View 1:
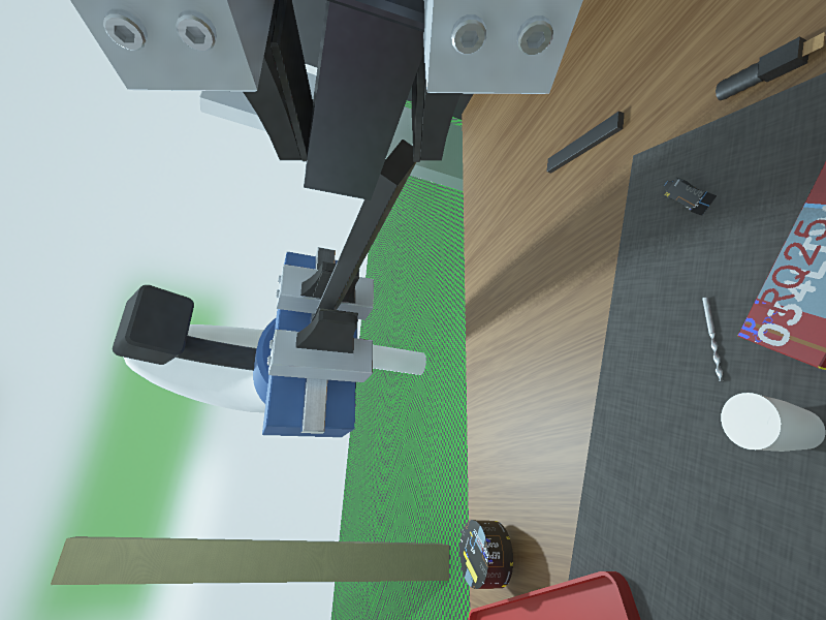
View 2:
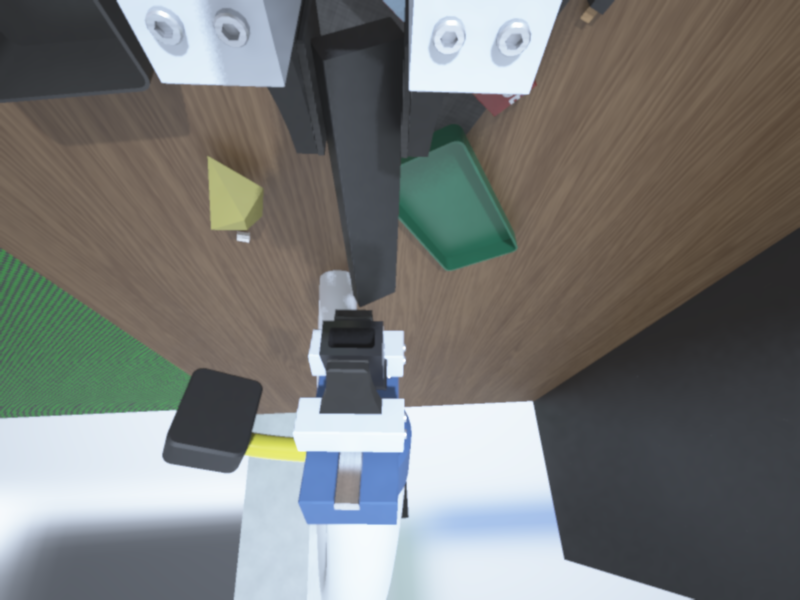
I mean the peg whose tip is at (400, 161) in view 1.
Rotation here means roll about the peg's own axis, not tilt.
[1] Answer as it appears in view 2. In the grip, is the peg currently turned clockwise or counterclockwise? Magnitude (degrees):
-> 28 degrees counterclockwise
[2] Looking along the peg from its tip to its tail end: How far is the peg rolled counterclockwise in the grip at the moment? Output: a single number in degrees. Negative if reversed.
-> -28
